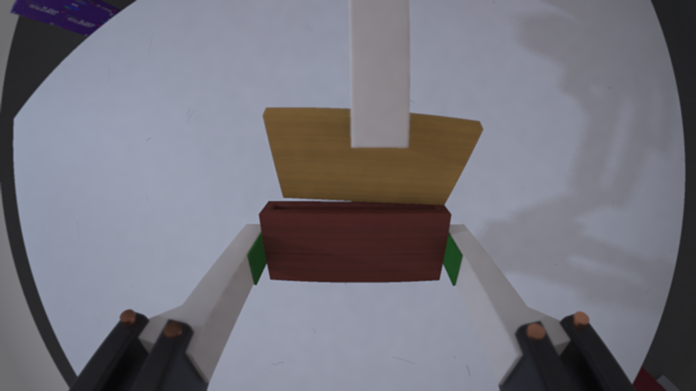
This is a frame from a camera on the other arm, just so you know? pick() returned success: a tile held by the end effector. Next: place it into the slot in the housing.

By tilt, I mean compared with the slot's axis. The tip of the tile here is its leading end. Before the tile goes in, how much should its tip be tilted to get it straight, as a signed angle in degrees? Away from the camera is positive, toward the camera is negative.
-33.4°

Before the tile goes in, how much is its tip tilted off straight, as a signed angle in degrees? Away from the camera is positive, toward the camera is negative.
+33.4°

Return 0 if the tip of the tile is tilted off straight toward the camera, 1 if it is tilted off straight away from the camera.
1

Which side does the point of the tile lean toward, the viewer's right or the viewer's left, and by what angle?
The viewer's left, 3.7°

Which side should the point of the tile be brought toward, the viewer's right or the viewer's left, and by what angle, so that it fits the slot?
The viewer's right, 3.7°

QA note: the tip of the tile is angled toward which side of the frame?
Left

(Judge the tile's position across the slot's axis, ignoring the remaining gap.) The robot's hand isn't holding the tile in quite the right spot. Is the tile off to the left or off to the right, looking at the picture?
It's off to the right.

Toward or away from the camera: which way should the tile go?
Toward the camera

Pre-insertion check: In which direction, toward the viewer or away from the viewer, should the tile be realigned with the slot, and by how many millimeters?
Toward the viewer, 2 mm

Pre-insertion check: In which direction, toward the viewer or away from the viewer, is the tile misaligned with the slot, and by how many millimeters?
Away from the viewer, 2 mm
